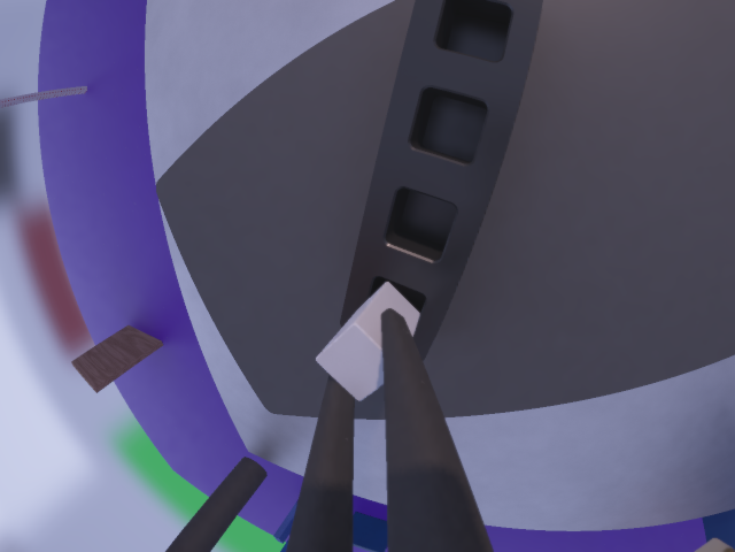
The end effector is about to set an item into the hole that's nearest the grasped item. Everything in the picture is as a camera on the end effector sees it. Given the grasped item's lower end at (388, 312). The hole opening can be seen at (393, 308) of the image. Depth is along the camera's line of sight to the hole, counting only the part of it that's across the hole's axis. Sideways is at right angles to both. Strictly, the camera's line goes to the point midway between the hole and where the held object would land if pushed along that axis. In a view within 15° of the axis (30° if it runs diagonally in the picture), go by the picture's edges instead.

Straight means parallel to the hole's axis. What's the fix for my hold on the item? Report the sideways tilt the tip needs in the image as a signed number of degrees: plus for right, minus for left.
2°

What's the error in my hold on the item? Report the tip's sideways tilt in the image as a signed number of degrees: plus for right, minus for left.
-2°

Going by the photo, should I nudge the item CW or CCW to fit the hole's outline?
Nudge it 26° CCW.

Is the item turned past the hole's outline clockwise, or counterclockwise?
clockwise

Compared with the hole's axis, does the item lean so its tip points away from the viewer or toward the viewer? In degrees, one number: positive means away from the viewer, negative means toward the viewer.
11

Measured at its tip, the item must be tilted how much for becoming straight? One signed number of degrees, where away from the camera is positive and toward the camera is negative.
-11°

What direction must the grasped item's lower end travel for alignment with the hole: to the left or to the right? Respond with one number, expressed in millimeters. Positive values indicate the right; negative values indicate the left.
1.0

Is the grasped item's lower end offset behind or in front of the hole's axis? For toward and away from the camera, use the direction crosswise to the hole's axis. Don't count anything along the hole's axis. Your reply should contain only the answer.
behind

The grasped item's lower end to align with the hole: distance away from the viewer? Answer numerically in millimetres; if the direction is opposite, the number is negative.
-1.8
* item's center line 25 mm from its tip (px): (376, 332)
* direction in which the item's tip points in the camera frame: [0.27, -0.24, 0.93]
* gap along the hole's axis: 2.5 mm
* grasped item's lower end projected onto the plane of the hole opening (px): (389, 309)
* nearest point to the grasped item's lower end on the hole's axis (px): (391, 310)
